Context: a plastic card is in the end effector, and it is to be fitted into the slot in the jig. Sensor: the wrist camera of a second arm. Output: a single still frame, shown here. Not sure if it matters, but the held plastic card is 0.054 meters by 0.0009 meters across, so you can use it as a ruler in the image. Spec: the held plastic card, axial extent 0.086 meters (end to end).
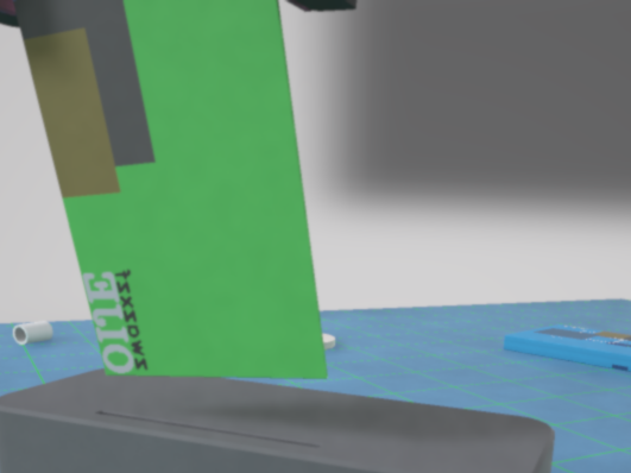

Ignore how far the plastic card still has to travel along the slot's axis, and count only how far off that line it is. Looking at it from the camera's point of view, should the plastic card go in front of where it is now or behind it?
behind
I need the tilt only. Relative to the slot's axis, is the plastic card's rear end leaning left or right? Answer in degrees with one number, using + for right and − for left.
-8
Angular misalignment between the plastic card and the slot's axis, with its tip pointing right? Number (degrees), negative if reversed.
8
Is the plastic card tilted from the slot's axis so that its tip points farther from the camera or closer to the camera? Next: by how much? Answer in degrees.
farther, 2°
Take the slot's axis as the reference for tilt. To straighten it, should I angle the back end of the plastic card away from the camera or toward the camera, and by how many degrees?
Away from the camera, 2 degrees
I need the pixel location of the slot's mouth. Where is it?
(203, 427)
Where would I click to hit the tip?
(210, 376)
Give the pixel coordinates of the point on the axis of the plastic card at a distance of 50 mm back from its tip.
(160, 117)
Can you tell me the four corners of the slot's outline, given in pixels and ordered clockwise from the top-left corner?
(97, 413), (103, 410), (320, 443), (315, 446)
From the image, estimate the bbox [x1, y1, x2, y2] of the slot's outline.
[97, 410, 320, 446]
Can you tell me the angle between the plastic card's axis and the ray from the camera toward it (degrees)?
75°
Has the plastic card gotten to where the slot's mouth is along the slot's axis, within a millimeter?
no
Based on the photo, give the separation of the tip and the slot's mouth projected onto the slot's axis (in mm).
12 mm
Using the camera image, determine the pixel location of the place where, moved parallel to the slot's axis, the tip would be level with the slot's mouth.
(212, 431)
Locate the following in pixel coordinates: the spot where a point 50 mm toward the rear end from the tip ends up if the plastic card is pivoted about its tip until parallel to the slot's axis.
(201, 118)
